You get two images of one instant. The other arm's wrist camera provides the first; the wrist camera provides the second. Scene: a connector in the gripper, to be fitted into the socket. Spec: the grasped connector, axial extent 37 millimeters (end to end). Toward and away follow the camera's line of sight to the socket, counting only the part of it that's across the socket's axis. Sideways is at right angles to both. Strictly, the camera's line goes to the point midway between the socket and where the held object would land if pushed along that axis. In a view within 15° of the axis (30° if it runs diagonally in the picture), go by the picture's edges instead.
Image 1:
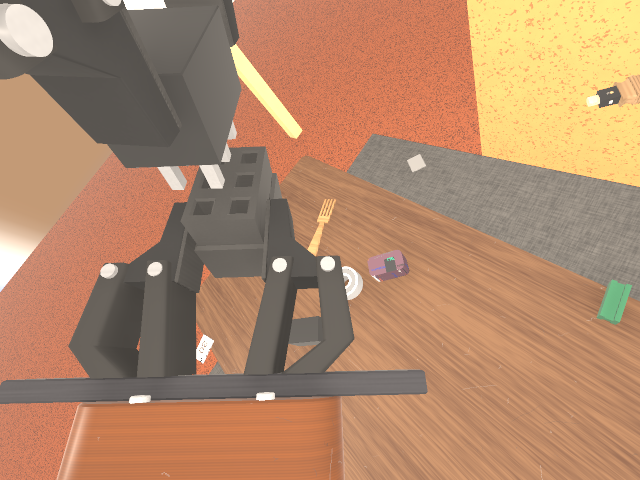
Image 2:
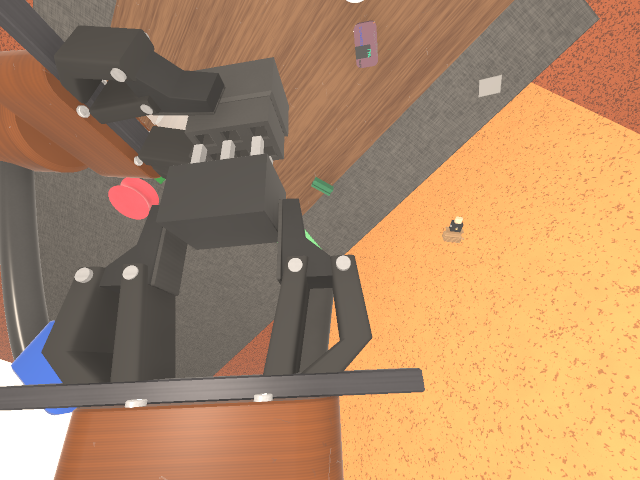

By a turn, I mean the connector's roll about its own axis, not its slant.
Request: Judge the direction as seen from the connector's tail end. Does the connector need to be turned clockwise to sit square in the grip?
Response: yes
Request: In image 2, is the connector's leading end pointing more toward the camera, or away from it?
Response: away
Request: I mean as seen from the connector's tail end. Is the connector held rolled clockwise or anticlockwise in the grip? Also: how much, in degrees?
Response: anticlockwise, 7°
